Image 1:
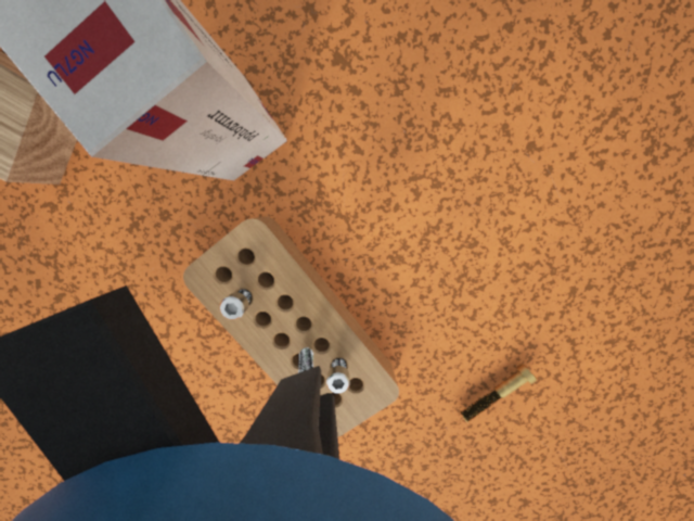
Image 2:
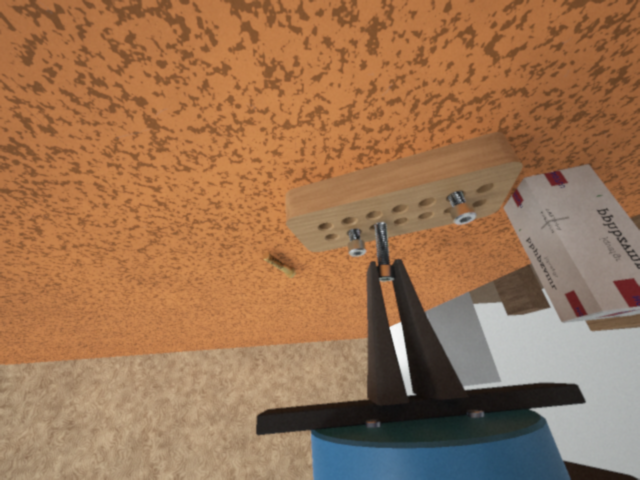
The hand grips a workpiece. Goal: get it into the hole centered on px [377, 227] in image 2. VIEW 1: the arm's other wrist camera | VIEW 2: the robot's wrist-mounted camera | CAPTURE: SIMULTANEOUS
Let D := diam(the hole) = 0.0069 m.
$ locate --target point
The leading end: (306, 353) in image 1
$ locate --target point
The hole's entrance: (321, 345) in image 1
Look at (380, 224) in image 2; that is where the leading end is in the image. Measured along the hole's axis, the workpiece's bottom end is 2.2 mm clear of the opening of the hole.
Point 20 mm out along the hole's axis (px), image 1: (316, 373)
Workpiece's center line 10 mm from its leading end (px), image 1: (306, 367)
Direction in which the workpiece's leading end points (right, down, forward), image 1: [-0.13, -0.26, 0.96]
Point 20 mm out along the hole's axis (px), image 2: (384, 262)
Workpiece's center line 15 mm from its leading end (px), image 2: (382, 252)
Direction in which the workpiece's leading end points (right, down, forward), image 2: [0.01, -0.93, 0.37]
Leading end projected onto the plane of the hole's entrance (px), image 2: (379, 220)
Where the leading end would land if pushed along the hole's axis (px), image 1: (307, 350)

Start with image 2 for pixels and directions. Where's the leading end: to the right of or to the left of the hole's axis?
Right

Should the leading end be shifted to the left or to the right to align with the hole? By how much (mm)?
2 mm left

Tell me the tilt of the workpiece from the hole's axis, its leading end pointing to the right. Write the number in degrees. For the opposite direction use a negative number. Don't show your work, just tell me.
7

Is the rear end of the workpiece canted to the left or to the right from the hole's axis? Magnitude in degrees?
7° left

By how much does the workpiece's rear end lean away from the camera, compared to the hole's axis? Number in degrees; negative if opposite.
4

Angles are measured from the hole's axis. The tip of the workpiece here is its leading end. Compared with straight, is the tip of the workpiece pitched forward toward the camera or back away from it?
The tip is pitched forward toward the camera.

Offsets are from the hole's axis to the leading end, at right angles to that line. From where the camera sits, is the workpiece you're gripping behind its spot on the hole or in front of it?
In front
